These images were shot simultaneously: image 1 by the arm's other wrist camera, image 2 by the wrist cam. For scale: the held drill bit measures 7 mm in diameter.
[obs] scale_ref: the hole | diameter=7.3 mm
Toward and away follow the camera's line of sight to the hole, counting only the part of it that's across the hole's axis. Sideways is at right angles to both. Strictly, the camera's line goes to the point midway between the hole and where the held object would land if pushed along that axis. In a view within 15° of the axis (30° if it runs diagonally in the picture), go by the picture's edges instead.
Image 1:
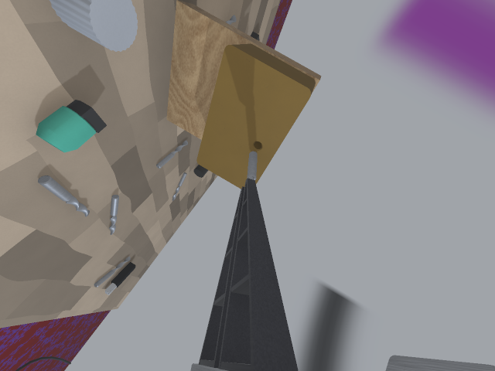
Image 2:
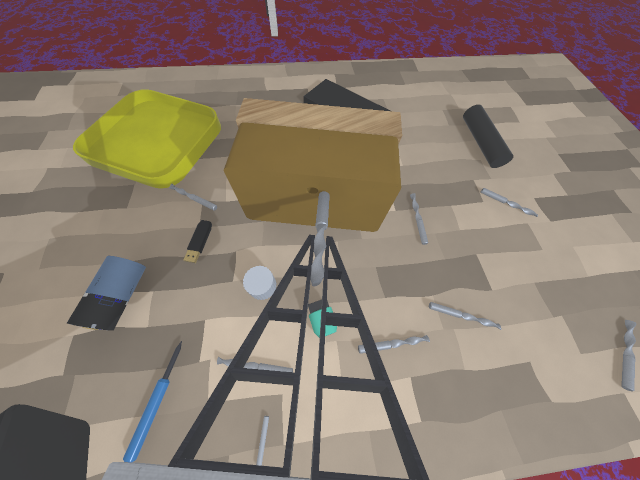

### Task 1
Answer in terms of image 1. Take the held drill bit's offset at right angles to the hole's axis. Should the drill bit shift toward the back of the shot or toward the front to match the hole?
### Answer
Toward the front
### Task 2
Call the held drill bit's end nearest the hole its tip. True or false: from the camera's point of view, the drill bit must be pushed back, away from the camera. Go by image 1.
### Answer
False
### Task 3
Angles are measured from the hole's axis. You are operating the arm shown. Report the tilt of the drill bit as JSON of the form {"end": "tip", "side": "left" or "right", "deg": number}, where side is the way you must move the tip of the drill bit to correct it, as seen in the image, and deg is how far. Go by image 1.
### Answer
{"end": "tip", "side": "right", "deg": 18.4}
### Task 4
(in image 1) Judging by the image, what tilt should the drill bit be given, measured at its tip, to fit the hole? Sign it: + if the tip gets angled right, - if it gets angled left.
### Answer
18.4°
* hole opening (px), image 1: [257, 145]
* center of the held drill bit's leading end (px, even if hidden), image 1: [253, 154]
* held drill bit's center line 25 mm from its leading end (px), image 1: [251, 173]
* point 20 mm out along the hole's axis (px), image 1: [249, 157]
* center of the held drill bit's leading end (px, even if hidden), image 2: [324, 195]
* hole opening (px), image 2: [312, 191]
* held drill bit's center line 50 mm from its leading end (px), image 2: [319, 253]
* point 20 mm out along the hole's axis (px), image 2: [308, 217]
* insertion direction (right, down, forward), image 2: [0.10, -0.89, 0.44]
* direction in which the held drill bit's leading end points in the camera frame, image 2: [0.06, -0.71, 0.71]
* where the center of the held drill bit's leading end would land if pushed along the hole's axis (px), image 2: [324, 192]
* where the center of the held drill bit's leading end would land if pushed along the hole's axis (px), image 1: [254, 152]
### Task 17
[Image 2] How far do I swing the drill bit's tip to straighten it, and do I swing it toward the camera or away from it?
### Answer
18.4°, toward the camera
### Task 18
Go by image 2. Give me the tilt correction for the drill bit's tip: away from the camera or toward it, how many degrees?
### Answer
Toward the camera, 18.4°
